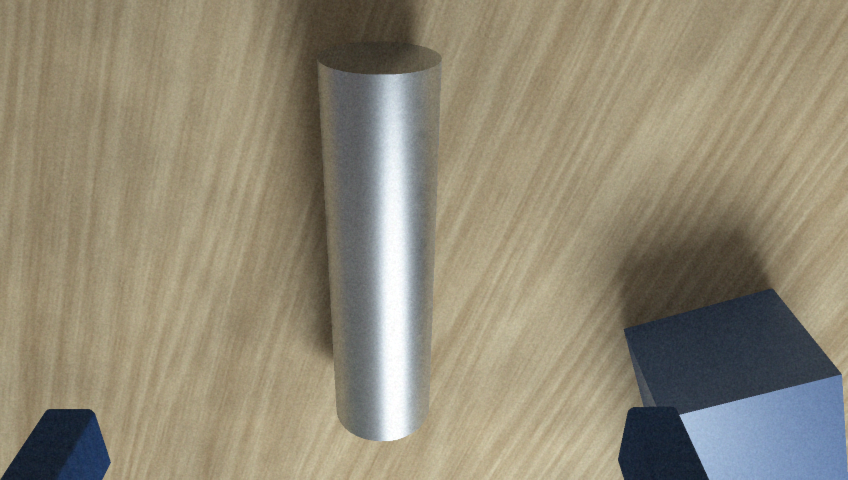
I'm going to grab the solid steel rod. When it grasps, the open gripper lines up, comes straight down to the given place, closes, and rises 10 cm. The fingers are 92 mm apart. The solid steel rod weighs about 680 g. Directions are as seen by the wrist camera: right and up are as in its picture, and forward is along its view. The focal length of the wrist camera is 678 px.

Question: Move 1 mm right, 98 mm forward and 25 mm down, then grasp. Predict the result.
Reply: It slips out of the fingers as they lift.

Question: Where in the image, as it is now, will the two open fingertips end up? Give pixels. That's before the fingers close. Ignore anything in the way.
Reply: [250, 426] and [536, 425]

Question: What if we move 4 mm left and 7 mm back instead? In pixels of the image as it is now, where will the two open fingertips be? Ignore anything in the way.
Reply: [59, 448] and [609, 446]

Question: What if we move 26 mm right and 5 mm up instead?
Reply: [250, 406] and [767, 404]
